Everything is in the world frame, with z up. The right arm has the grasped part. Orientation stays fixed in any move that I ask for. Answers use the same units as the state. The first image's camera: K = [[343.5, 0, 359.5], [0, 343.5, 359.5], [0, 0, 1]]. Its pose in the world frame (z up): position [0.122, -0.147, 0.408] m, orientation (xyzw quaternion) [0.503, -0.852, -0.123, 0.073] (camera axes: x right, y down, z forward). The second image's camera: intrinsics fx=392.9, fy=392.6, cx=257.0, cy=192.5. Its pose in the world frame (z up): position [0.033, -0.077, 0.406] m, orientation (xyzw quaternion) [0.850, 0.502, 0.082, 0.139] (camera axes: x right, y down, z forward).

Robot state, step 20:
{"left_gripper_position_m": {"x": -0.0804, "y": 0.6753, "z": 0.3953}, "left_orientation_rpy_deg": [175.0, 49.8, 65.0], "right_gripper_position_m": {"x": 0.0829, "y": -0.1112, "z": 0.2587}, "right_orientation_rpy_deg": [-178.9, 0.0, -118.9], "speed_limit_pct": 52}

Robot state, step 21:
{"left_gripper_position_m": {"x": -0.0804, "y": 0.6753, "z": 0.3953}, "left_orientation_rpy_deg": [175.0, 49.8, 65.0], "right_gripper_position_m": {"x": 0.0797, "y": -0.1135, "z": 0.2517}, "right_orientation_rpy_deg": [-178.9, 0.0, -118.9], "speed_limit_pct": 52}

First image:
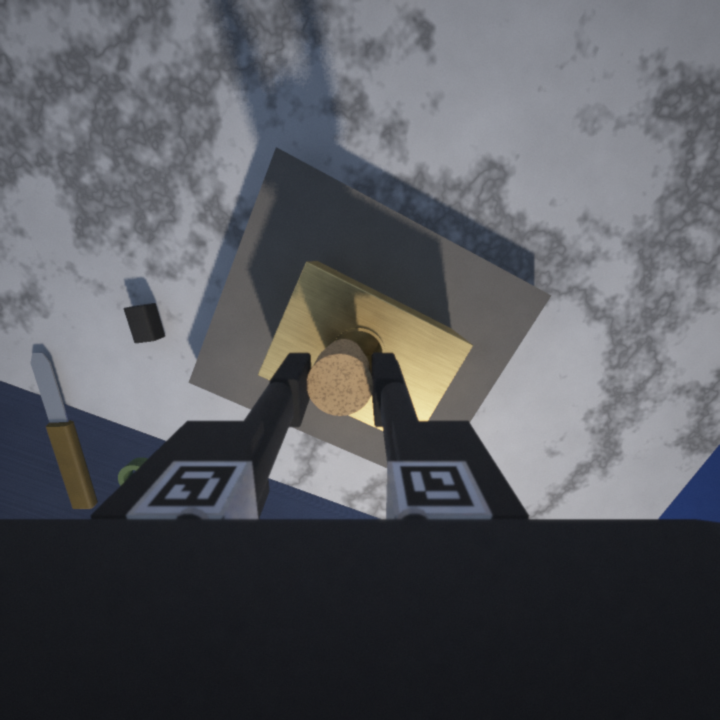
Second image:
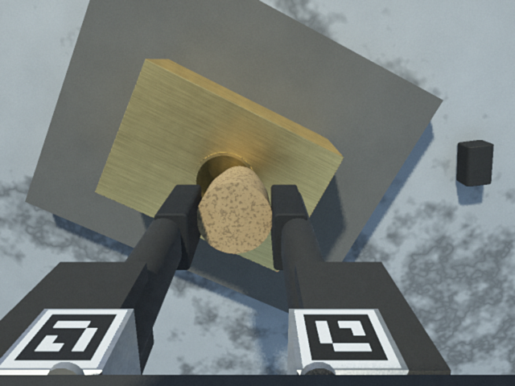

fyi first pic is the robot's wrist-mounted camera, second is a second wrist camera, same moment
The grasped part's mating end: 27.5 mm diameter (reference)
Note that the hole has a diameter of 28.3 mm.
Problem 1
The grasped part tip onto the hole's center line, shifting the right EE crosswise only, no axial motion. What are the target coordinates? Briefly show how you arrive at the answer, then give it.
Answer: Now at {"x": 0.0797, "y": -0.1135, "z": 0.2517}
Move by {"x": -0.0040, "y": -0.0067, "z": 0.0000}
x: 0.0797 - 0.0040 = 0.0757
y: -0.1135 - 0.0067 = -0.1202
z: 0.2517 + 0.0000 = 0.2517
=> {"x": 0.0757, "y": -0.1202, "z": 0.2517}
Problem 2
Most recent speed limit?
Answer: 52%
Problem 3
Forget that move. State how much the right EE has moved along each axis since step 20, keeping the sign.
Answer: {"x": -0.0032, "y": -0.0023, "z": -0.0070}
